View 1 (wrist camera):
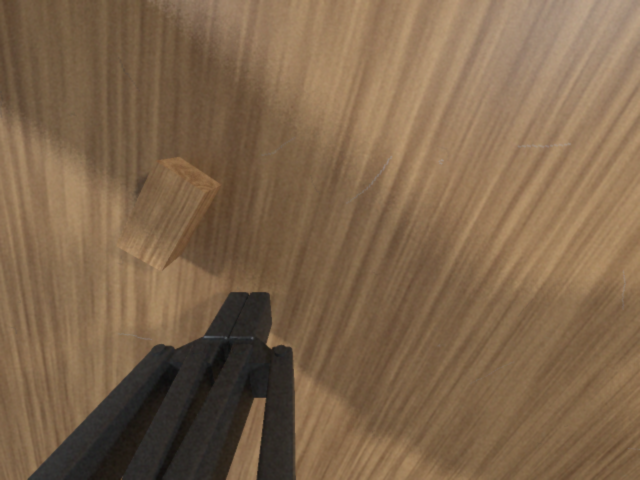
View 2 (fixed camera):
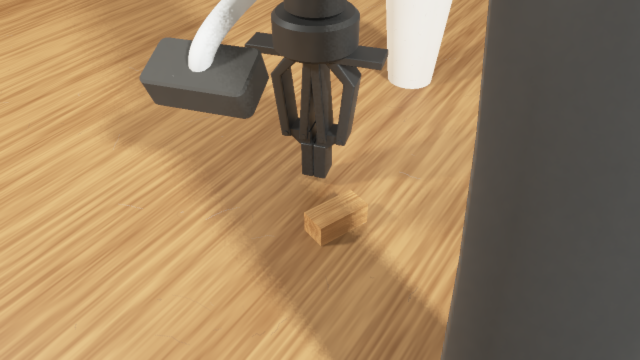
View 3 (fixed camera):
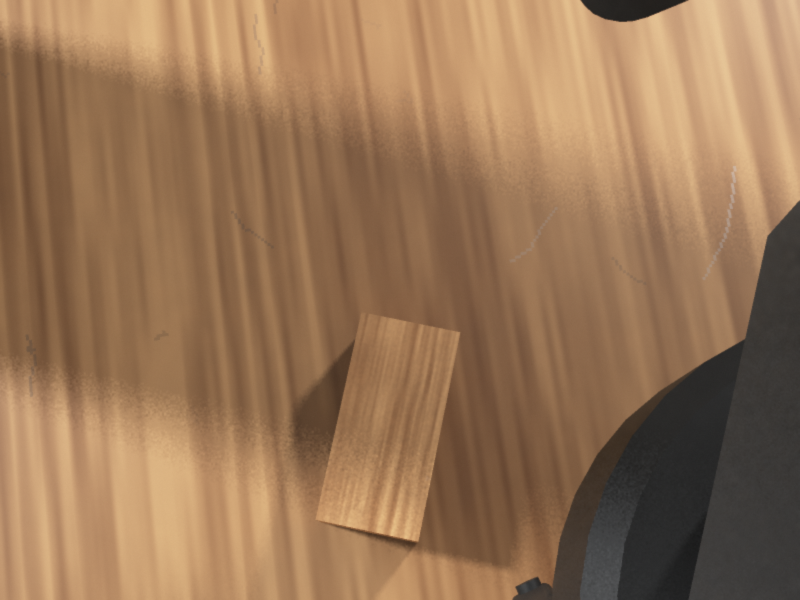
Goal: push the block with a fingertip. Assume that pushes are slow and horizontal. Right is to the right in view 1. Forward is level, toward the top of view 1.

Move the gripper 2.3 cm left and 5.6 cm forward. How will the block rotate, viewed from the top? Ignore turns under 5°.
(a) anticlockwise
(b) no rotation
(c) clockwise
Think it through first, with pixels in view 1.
The push goes from (251, 308) to (188, 204).
In view 1, it goes mostly up.
The center of mass is at (170, 214).
The push's line passes right of the center of mass.
Pushing up, right of the center of mass, turns it counterclockwise.
Answer: a
